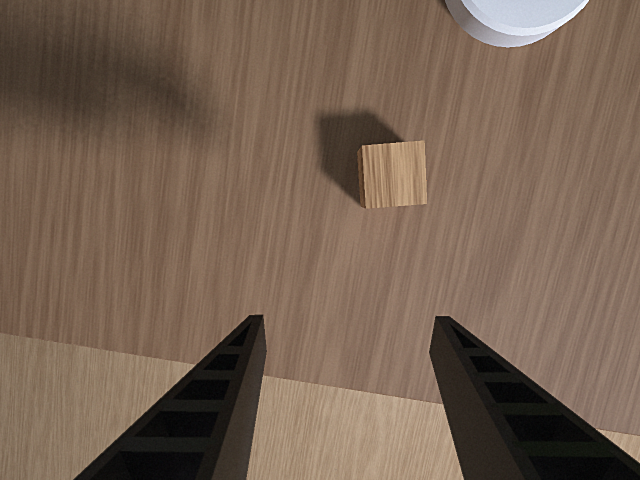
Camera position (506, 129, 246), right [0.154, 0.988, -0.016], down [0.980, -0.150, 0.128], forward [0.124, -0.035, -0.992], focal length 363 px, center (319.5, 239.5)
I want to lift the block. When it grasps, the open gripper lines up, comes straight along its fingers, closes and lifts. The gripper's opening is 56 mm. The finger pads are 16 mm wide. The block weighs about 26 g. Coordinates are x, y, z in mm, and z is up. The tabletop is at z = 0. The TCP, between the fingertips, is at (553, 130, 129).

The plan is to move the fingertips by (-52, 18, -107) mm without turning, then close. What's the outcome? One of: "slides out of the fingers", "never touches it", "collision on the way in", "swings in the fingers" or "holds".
collision on the way in

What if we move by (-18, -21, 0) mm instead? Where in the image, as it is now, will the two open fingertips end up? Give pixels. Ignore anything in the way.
(194, 292) and (363, 293)

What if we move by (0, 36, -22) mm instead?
(365, 298) and (508, 299)

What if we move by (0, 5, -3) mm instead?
(281, 328) and (444, 329)
